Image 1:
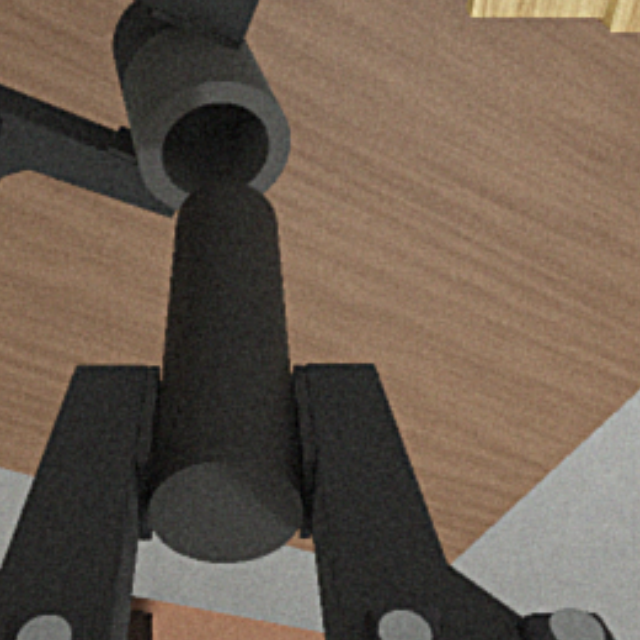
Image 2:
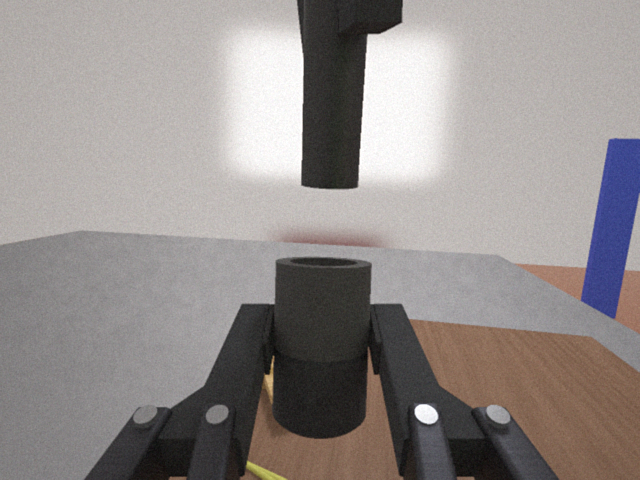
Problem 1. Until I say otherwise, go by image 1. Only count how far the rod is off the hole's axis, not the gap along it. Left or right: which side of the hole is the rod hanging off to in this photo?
left
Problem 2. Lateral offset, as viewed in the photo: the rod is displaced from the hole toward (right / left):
Left
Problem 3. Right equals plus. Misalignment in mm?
-2.8 mm
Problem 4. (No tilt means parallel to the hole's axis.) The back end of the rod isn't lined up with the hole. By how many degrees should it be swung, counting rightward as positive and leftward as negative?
+10°
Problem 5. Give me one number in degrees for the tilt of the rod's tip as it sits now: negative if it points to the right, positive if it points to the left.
-10°
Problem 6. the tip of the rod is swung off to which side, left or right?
right
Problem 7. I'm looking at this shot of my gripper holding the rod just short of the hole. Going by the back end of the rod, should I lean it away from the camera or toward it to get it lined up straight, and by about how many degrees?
Away from the camera, 8°
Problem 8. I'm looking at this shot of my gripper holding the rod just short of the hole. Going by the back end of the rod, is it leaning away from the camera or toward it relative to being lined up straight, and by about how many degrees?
Toward the camera, 8°
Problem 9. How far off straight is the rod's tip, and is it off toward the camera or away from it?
8°, away from the camera
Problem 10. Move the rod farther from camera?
Yes
